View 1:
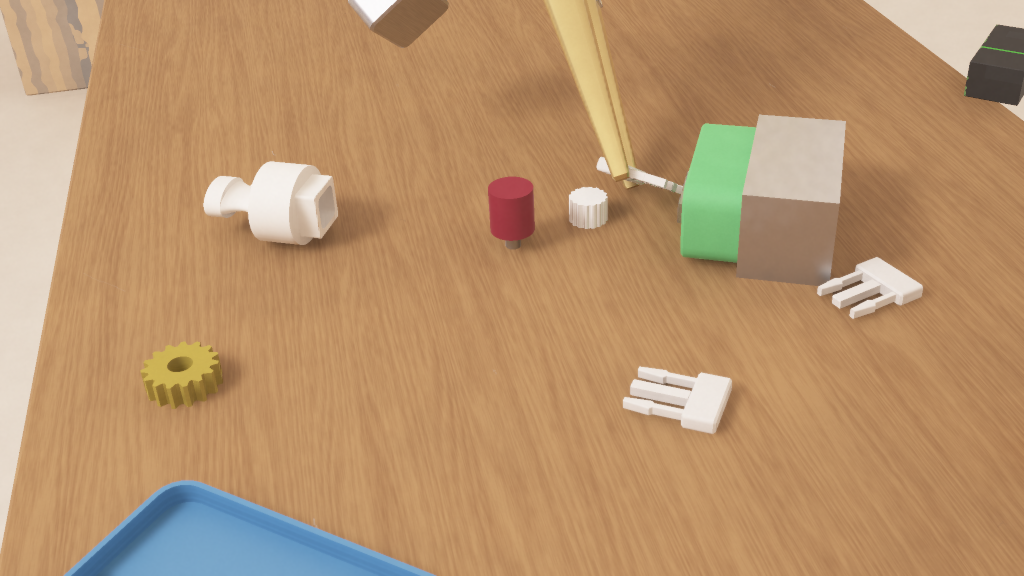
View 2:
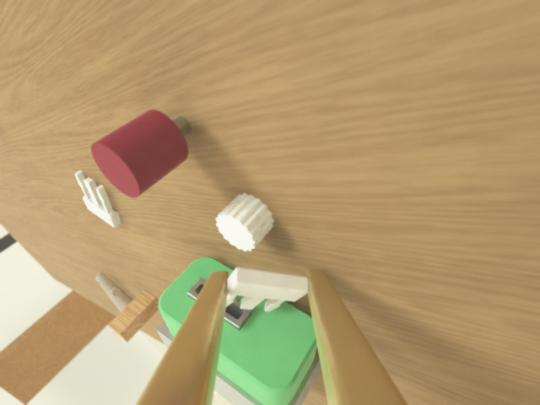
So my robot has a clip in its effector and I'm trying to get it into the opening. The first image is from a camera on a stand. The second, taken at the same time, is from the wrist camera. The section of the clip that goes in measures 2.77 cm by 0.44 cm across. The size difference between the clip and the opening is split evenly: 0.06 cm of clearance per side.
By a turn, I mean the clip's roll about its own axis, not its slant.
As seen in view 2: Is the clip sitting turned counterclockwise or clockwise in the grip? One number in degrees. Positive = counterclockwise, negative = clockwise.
-2

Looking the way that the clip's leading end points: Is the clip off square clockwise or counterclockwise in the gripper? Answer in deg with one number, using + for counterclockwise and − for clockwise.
-2

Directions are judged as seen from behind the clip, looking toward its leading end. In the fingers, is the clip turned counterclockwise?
no

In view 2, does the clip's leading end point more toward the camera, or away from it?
away
